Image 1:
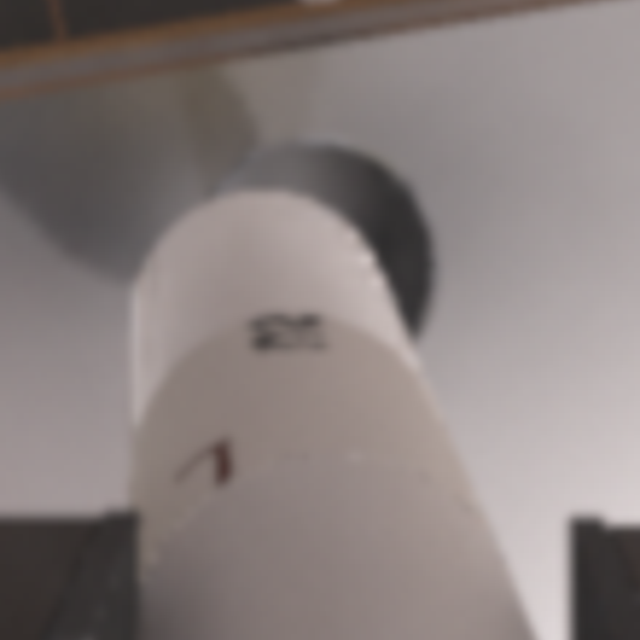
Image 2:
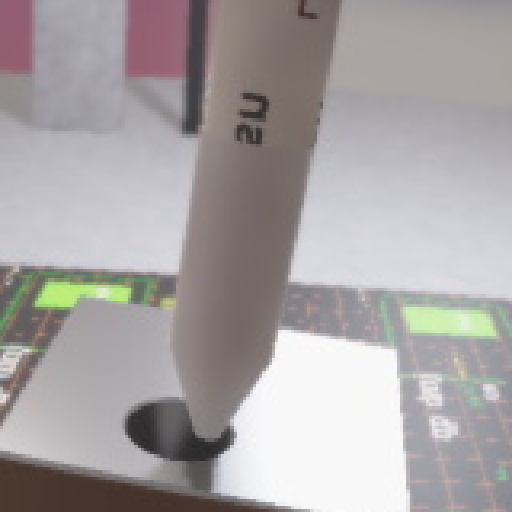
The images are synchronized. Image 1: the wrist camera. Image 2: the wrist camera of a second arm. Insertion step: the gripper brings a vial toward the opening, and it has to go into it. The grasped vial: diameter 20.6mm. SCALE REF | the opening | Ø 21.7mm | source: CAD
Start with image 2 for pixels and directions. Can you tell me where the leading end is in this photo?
(207, 433)
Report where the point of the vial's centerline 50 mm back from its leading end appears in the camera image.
(248, 188)
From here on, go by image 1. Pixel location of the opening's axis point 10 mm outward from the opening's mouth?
(321, 278)
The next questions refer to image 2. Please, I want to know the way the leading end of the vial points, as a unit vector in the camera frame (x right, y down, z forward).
[-0.17, 0.91, 0.37]
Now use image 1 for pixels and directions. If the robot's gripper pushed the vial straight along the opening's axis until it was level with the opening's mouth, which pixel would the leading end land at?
(249, 265)
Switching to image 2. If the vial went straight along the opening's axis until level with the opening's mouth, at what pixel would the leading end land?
(207, 435)
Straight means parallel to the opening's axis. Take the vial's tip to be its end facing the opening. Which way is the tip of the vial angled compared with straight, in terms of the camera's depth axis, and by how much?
Toward the camera, 6°
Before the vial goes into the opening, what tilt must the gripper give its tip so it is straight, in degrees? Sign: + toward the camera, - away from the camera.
-6°
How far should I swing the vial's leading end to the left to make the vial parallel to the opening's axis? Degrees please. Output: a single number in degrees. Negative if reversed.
-1
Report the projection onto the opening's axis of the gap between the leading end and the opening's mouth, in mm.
0.5 mm
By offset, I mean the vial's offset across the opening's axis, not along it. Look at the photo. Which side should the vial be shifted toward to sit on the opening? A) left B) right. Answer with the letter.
A
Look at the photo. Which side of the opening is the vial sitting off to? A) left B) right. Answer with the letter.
B
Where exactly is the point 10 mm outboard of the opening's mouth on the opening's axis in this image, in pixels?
(185, 385)
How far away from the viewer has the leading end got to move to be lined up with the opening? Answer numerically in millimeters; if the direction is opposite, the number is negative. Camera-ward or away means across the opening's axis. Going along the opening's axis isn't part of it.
1.3
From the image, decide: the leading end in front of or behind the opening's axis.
in front
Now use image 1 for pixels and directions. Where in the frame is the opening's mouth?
(314, 265)
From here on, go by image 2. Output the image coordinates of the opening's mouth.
(179, 427)
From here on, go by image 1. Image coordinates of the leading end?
(249, 266)
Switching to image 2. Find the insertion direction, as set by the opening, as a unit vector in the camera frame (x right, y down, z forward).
[-0.15, 0.87, 0.47]
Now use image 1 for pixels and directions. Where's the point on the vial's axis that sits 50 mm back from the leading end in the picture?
(282, 429)
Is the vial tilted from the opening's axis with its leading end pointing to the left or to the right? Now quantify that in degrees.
left, 1°
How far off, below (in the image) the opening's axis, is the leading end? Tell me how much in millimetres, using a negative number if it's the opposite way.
0.0
